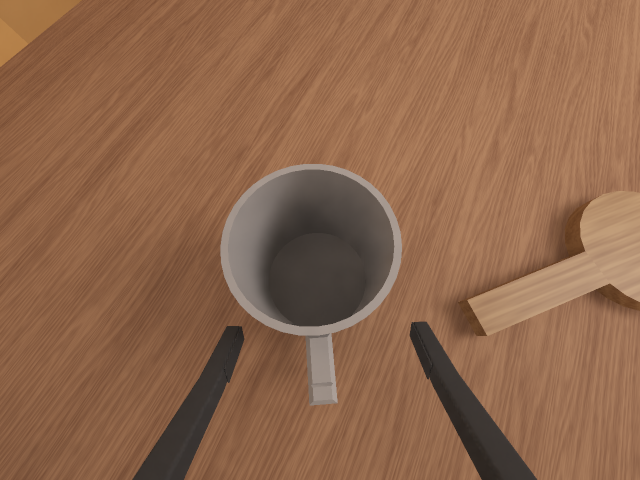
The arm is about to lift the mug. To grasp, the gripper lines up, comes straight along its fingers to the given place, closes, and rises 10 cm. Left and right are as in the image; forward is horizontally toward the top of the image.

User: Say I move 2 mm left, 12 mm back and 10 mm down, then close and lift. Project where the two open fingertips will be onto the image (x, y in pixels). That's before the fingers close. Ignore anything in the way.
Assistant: (243, 355) and (404, 352)

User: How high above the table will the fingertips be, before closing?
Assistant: 51 mm

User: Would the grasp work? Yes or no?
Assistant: Yes
